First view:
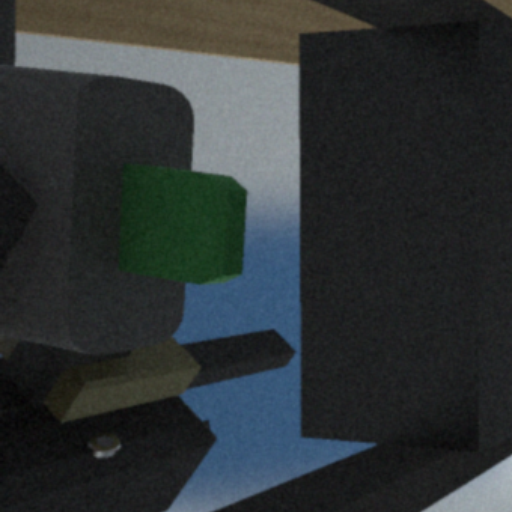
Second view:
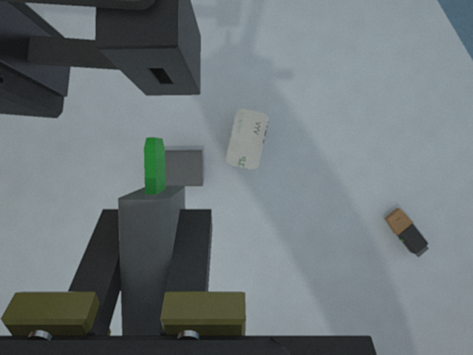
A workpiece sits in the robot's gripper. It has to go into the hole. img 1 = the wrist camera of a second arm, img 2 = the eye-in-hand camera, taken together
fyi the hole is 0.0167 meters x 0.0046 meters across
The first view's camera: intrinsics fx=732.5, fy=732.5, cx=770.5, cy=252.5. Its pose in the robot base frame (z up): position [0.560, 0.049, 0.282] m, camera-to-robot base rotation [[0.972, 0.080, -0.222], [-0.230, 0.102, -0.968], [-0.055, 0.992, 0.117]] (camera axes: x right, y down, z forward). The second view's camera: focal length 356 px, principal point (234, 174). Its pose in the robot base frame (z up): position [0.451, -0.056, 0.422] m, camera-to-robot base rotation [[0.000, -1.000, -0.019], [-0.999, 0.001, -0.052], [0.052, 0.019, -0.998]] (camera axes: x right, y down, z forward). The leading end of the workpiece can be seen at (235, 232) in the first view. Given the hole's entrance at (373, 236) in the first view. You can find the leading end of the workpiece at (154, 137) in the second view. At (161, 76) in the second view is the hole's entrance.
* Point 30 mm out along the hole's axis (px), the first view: (203, 235)
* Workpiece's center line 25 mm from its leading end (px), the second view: (156, 209)
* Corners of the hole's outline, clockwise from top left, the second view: (148, 68), (162, 68), (172, 83), (160, 84)
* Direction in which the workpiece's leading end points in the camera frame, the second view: [-0.01, -1.00, -0.07]
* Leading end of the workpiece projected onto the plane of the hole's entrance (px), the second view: (155, 77)
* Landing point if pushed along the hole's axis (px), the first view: (361, 233)
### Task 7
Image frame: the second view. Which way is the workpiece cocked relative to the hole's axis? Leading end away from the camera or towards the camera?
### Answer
Towards
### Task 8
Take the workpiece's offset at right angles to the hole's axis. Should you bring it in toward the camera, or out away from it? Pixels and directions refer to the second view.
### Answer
In toward the camera
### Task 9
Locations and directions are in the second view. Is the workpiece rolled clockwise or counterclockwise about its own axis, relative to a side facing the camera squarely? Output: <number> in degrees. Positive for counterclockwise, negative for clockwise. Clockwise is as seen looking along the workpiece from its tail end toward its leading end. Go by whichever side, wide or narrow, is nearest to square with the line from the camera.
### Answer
12
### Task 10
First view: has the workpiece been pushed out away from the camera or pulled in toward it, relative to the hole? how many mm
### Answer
pulled in toward the camera, 2 mm
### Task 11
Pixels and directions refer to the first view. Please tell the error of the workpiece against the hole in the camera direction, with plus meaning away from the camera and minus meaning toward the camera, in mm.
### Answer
-2 mm
